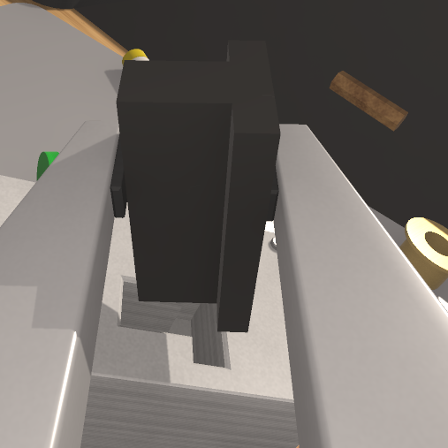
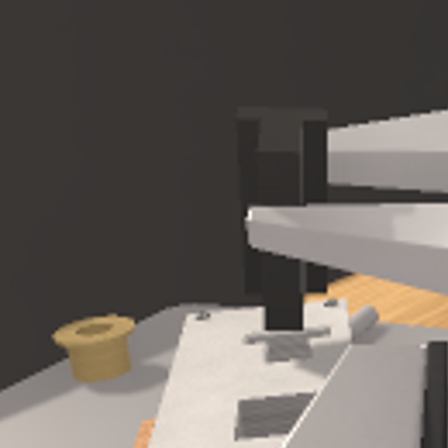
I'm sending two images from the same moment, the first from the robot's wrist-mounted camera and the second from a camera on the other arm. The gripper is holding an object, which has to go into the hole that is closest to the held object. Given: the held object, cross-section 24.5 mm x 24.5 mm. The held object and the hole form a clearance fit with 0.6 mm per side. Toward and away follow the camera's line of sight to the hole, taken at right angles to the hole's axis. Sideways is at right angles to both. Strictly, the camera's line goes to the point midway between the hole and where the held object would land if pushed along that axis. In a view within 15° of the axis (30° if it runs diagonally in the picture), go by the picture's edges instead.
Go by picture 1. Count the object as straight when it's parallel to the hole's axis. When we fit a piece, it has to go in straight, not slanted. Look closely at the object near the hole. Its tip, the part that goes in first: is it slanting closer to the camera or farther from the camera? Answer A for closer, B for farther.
B

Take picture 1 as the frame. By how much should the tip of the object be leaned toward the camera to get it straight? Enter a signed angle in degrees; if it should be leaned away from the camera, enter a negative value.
13°

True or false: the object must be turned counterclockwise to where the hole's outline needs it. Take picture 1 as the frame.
True

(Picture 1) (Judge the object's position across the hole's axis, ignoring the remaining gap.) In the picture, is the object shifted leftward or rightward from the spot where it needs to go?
It's shifted rightward.

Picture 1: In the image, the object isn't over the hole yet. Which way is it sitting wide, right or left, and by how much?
Right, 1.0 mm

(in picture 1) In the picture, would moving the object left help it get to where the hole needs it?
Yes

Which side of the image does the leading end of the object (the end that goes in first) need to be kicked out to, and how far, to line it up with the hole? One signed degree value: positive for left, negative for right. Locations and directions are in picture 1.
14°

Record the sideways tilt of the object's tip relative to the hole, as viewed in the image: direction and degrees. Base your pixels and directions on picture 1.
Right, 14°

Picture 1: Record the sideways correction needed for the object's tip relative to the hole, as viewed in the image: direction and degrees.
Left, 14°
